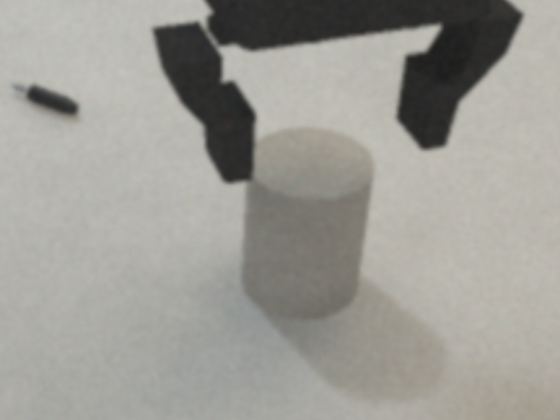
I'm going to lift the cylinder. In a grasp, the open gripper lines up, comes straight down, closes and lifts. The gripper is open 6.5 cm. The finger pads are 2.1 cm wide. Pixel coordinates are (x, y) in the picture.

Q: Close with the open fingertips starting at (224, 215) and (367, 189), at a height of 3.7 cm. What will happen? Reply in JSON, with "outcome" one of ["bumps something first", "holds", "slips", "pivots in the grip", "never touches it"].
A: {"outcome": "holds"}
